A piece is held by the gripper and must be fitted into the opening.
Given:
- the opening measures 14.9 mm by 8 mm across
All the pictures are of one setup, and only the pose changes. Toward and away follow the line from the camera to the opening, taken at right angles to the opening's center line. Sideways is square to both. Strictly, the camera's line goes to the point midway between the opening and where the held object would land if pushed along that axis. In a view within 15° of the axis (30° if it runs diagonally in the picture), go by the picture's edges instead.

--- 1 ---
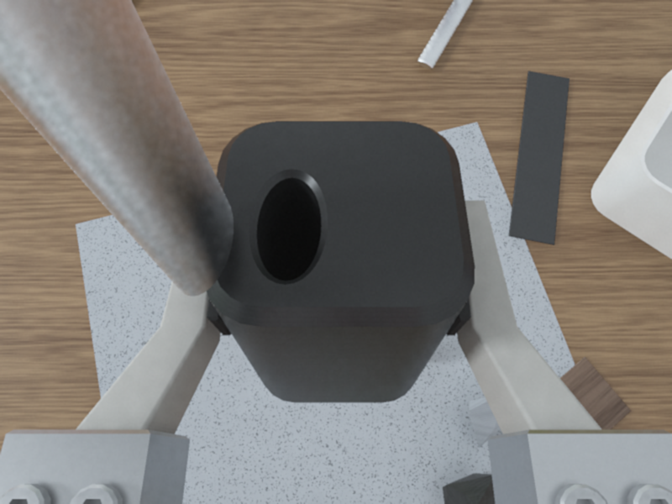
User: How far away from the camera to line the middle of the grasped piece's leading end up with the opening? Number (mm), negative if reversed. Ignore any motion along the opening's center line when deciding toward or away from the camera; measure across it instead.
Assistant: 0.4
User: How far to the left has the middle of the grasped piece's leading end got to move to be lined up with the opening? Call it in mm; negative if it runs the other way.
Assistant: -10.1
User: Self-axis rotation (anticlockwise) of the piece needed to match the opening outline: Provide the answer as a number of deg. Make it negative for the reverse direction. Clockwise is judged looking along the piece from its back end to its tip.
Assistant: 1
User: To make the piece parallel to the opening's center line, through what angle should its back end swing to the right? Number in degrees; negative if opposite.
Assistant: 3
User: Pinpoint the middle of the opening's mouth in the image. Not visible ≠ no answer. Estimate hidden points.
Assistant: (288, 223)
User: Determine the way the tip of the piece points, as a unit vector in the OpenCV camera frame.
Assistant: [0.07, 0.48, 0.87]
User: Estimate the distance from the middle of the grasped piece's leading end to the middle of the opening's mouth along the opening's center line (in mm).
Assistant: 2.0 mm

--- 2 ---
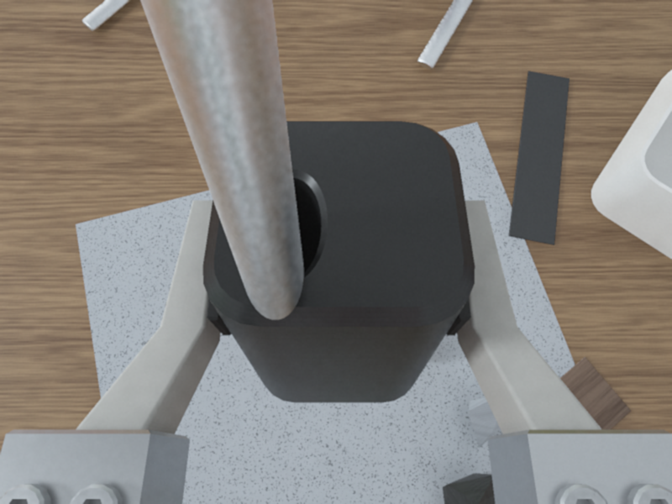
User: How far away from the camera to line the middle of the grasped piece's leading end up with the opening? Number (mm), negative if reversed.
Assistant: 5.8
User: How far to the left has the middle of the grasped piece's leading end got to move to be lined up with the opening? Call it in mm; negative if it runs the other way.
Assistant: -3.0
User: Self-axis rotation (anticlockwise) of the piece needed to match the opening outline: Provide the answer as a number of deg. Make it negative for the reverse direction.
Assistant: -9
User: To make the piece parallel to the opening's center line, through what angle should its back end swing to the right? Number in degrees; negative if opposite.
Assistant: -1
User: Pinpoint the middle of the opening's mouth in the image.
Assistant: (288, 223)
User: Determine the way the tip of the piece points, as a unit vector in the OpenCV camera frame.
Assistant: [-0.01, 0.52, 0.86]
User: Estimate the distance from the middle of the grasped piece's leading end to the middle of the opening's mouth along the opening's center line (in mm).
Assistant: 0.5 mm

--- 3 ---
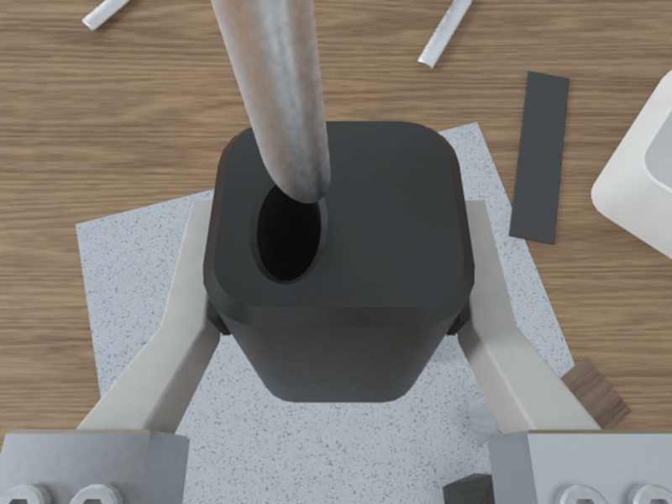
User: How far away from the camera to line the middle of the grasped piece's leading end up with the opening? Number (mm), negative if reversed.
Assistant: -3.9
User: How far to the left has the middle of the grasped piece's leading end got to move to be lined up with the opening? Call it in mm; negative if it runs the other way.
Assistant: 1.9
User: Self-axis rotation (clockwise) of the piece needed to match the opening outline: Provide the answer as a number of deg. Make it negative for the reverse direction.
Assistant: 22
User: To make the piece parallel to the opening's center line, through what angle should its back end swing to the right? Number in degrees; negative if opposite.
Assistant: 3
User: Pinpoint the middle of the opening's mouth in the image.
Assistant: (288, 223)
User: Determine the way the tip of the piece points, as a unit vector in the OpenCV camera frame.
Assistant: [0.04, 0.41, 0.91]
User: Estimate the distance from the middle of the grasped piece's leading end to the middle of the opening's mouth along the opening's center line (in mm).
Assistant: 7.5 mm

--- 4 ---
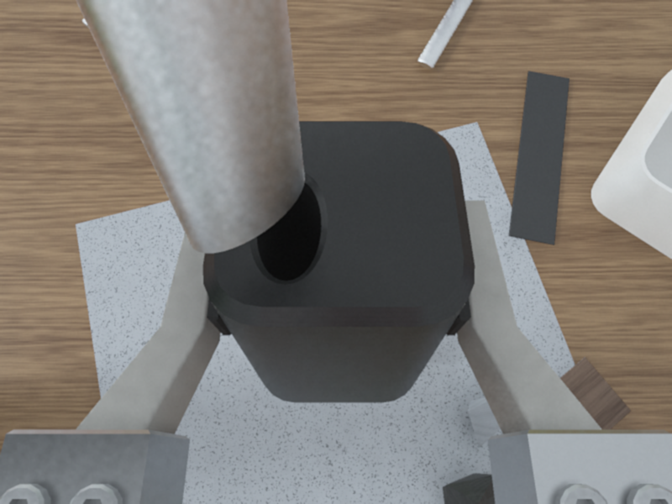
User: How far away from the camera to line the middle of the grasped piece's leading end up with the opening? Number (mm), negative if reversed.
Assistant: 3.8
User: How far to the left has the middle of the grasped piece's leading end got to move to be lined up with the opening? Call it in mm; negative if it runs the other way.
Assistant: -3.7
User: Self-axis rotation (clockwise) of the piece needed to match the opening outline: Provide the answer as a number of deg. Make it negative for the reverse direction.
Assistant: -42
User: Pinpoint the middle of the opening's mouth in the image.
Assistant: (288, 223)
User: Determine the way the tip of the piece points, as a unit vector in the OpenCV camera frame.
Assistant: [0.01, 0.57, 0.82]
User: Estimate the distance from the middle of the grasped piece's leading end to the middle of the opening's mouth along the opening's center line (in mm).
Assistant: 9.9 mm

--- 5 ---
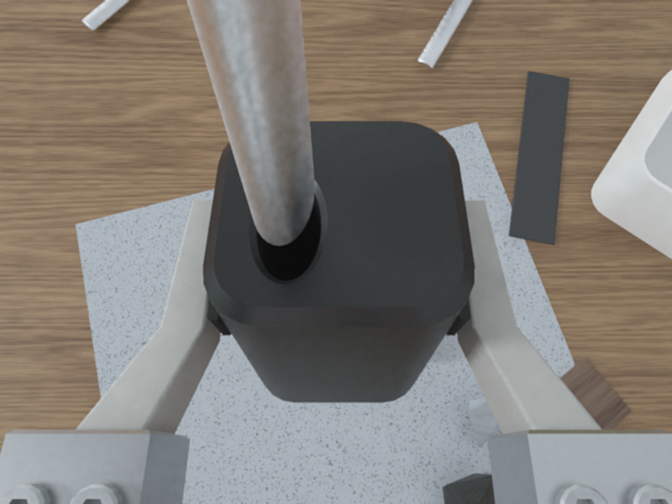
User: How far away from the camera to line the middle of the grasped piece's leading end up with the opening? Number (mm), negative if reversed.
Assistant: 0.0
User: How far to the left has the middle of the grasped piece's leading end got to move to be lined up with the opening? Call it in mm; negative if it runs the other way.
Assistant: 0.0
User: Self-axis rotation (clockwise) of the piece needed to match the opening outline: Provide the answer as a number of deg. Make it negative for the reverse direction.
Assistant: 0
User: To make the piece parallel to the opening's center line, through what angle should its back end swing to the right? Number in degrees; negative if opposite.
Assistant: 0
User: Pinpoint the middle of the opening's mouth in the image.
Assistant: (288, 223)
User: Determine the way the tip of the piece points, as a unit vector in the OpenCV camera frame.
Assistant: [0.00, 0.47, 0.88]
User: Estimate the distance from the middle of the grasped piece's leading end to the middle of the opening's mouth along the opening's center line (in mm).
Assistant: 6.0 mm

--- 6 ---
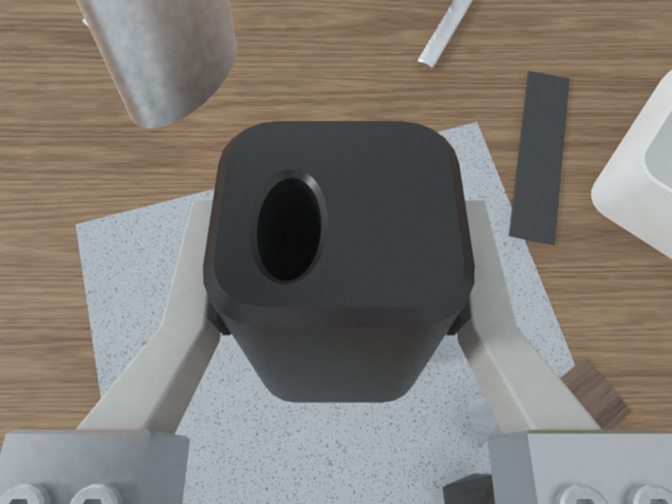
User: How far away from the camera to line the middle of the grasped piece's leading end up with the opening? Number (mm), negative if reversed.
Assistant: -5.8
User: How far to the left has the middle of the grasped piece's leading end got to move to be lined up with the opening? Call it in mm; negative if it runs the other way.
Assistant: -6.2
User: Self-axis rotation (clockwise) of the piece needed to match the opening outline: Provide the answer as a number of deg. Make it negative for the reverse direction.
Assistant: -23
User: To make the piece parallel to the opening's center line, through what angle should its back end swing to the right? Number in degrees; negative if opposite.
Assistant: -3
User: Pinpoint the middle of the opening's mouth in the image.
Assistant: (288, 223)
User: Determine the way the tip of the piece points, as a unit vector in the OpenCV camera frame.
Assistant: [-0.05, 0.48, 0.88]
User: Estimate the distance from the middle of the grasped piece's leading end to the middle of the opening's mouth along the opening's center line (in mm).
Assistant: 18.7 mm

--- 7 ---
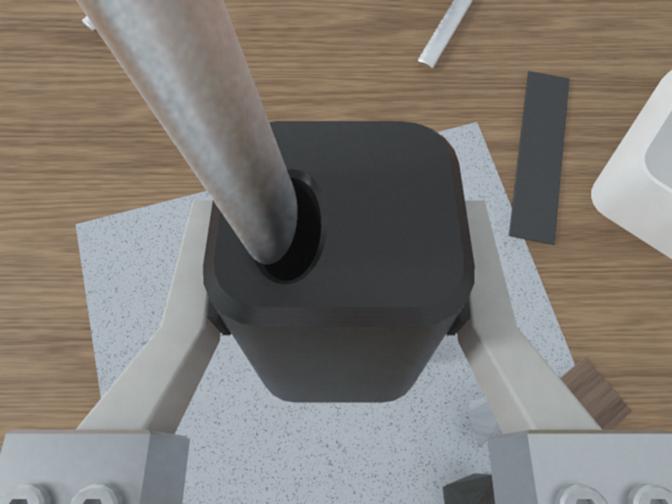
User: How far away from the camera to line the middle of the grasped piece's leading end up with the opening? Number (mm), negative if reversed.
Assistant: -0.6
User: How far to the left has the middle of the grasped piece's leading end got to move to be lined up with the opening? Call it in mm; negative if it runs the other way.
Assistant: -2.0
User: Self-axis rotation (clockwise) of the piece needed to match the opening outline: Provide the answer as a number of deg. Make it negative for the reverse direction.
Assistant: 5
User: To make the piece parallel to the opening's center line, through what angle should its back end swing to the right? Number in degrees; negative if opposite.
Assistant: 7
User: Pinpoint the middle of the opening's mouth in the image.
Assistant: (288, 223)
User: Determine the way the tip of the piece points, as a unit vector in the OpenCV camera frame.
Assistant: [0.12, 0.43, 0.90]
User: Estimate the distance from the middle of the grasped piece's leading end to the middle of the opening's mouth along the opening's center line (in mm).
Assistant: 1.7 mm
